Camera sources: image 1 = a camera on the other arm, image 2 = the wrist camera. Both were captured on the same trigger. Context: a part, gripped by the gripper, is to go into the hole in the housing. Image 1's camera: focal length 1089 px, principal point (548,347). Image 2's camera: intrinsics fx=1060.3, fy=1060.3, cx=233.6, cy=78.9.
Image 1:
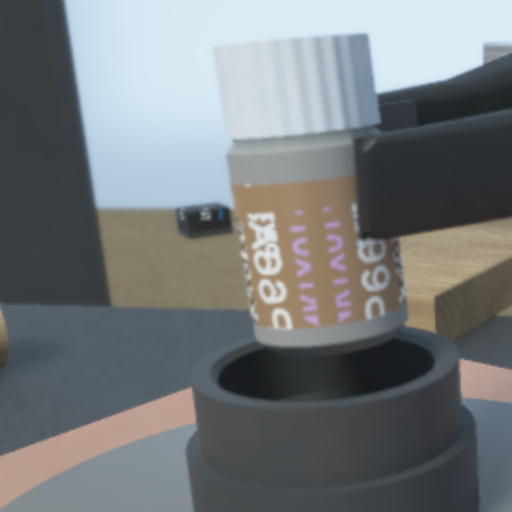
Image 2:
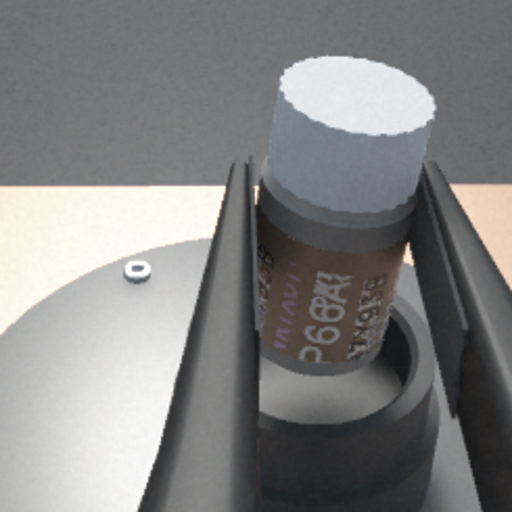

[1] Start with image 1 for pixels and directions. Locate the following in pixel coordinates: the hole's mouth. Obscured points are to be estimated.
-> (327,360)
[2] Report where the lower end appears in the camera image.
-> (335,339)
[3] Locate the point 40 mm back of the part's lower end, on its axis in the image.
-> (293,56)
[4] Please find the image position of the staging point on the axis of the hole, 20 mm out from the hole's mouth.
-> (315,226)
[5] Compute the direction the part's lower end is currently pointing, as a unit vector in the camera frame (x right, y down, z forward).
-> [0.09, 0.96, 0.26]
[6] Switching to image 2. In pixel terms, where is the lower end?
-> (308,332)
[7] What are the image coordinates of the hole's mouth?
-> (310,342)
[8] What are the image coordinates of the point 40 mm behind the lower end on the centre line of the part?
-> (354,106)
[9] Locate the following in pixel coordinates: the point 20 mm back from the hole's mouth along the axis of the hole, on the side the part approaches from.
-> (319,237)
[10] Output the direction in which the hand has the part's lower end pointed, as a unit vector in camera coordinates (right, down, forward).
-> [-0.12, 0.87, 0.48]
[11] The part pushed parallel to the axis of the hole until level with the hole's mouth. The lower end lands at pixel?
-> (307,348)
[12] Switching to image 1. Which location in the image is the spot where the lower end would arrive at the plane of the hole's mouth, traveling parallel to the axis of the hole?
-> (336,359)
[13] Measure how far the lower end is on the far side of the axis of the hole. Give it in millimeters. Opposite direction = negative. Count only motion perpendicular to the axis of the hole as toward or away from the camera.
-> 0
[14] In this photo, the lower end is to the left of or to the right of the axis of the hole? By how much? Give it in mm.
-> right, 1 mm
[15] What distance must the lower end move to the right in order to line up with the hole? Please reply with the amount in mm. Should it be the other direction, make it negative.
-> -1
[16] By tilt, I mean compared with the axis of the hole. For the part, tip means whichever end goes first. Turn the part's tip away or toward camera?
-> away
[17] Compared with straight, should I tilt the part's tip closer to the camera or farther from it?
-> Farther from the camera.
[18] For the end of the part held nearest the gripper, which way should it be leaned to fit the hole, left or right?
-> right
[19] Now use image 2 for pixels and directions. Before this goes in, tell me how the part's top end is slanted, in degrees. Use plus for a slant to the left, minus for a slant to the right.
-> -5°
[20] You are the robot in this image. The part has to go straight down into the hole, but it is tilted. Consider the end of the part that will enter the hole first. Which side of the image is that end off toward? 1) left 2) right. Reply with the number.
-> 1
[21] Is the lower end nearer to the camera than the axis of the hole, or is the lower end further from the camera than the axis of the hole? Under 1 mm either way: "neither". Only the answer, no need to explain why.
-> nearer
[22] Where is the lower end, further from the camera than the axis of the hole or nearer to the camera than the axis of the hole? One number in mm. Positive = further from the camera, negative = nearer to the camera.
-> -1
